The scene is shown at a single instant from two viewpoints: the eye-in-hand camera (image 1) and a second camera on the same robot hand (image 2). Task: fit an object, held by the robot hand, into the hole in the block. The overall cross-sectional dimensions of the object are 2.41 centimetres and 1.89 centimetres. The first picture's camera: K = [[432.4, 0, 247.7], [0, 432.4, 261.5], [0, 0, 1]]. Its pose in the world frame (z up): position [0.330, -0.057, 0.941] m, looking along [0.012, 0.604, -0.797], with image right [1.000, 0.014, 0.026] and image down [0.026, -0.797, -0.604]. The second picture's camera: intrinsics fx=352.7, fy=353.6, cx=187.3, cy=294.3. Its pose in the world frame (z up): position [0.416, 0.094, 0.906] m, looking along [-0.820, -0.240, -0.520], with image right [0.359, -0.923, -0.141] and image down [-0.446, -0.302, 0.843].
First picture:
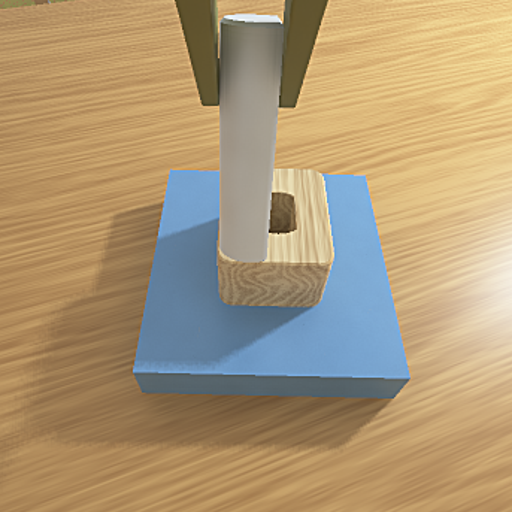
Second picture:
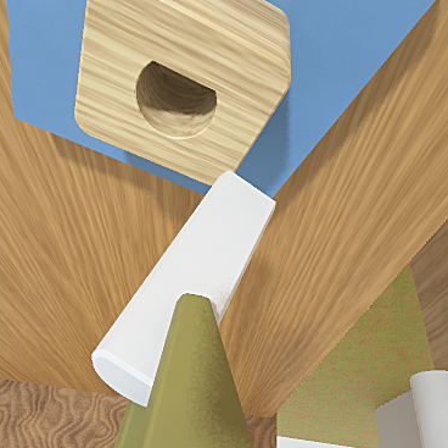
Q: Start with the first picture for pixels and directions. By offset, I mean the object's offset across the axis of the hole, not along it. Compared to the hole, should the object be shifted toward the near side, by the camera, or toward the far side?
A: Toward the far side, 35.6 mm.
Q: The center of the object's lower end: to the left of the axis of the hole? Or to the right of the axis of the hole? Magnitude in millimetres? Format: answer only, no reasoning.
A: 11.3 mm left
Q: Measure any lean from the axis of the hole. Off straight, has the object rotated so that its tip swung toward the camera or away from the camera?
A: Toward the camera
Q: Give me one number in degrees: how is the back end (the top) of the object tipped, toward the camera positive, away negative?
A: -18°
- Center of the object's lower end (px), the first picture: x=248, y=247
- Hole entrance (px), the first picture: x=277, y=211
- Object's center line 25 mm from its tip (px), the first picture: x=251, y=191
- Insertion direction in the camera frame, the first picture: [-0.03, 0.60, 0.80]
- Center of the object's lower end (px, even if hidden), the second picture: x=244, y=197
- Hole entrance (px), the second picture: x=175, y=101
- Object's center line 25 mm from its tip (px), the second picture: x=219, y=238
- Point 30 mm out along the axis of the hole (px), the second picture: x=159, y=158
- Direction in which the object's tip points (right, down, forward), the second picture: [0.42, -0.70, 0.58]
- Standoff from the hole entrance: 14.7 mm
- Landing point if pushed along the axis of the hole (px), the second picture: x=246, y=171
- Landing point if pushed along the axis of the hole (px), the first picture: x=247, y=269
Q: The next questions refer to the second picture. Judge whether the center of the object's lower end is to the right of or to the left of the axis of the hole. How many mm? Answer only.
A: 29.4 mm right
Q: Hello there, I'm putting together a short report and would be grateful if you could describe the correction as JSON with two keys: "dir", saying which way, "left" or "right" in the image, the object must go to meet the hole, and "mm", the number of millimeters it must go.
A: {"dir": "left", "mm": 29.4}
